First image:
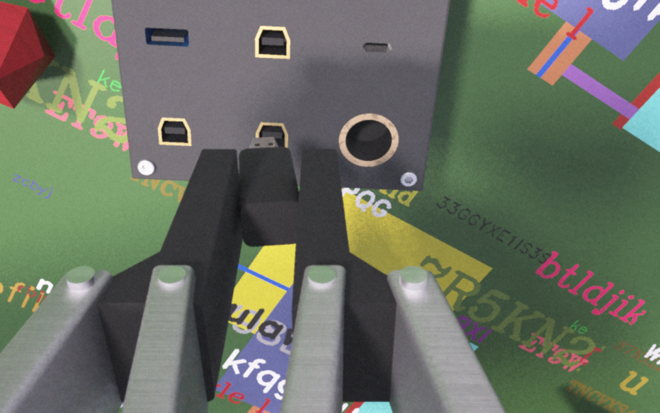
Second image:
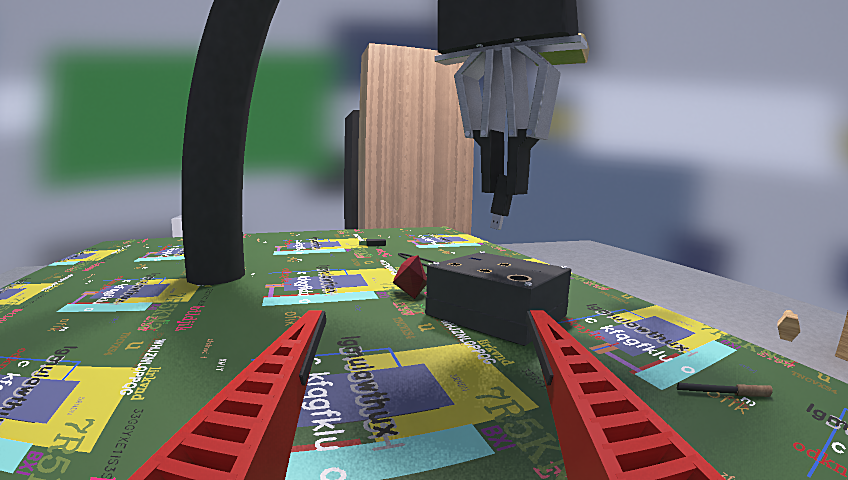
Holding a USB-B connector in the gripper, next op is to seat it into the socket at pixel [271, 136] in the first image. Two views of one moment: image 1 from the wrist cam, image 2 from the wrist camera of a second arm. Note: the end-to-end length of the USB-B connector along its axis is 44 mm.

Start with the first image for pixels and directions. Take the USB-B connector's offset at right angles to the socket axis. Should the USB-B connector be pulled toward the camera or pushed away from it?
pushed
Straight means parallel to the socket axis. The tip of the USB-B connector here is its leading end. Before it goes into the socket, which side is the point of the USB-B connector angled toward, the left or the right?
It's angled toward the left.
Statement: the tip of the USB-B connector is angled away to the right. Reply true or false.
false
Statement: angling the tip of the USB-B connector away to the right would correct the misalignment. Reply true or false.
true
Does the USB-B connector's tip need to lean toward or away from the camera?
It needs to lean toward the camera.
